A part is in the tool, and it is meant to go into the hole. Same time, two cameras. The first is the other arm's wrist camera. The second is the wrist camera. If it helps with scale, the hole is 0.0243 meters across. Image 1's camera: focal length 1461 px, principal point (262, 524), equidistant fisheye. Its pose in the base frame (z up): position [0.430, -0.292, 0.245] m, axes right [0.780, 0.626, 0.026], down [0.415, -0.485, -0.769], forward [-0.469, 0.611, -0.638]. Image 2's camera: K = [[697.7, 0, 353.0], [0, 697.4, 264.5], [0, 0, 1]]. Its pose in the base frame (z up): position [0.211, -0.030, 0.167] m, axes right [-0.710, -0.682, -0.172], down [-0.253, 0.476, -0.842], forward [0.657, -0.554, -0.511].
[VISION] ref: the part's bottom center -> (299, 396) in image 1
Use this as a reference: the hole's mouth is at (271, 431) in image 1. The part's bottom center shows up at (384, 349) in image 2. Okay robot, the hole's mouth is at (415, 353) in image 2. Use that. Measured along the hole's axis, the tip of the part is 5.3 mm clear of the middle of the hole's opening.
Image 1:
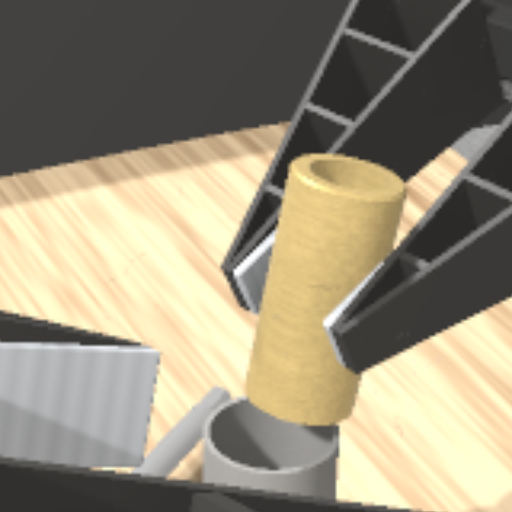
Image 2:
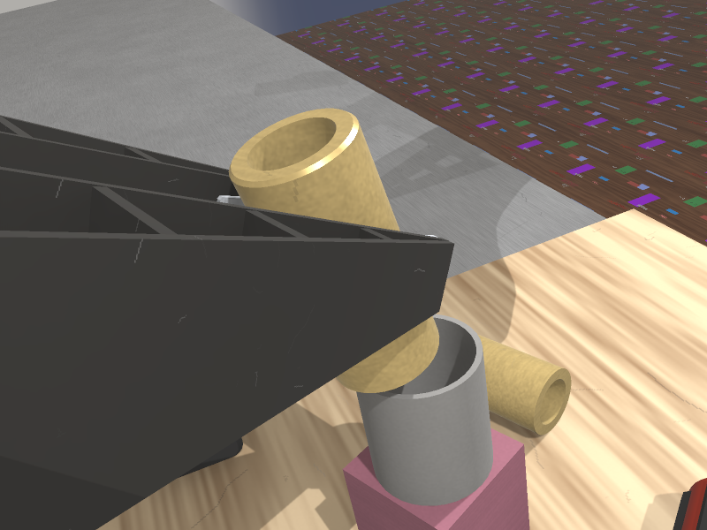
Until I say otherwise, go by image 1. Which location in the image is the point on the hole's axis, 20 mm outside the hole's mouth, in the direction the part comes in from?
(274, 345)
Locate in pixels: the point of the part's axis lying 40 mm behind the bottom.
(342, 208)
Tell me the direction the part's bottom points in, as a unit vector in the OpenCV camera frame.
[-0.19, 0.82, 0.54]
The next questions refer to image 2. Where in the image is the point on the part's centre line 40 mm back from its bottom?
(307, 178)
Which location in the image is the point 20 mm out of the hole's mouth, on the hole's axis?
(401, 269)
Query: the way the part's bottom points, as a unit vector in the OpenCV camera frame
[0.34, 0.75, 0.57]
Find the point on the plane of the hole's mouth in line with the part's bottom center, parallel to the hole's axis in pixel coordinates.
(388, 370)
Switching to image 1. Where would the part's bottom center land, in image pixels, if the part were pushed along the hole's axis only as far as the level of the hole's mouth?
(297, 418)
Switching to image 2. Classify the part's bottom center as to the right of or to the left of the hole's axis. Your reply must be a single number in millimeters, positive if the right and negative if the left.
-5.9
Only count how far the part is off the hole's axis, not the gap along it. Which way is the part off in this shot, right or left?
It's off to the left.
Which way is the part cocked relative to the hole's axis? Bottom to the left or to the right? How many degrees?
Right, 10°
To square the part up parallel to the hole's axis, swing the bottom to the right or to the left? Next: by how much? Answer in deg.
Left, 10°
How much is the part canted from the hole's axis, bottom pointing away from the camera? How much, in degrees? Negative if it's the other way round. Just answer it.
5
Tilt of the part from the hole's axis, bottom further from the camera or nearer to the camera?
Further
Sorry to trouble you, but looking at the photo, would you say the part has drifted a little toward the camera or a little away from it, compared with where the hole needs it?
toward
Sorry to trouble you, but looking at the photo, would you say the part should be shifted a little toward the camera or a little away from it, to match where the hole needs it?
away
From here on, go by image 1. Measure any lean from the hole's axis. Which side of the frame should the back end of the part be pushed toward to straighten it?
Left
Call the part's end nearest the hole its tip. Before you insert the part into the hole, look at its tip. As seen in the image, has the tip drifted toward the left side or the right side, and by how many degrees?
The left side, 9 degrees
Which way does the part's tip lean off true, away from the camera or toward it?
Toward
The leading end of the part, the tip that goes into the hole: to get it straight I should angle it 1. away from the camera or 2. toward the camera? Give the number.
1
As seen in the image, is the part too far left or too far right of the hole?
Too far right
